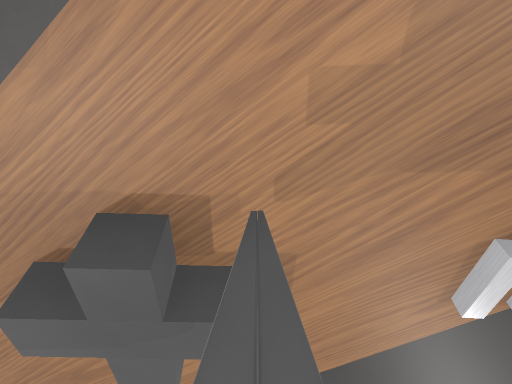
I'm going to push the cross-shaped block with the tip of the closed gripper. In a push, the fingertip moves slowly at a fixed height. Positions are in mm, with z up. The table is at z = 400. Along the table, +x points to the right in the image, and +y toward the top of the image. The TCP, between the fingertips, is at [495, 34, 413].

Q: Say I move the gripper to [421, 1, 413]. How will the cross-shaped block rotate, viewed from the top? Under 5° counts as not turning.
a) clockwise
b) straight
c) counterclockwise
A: c

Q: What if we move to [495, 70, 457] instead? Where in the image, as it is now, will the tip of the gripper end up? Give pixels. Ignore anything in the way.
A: [258, 233]

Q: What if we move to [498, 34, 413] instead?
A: [264, 220]
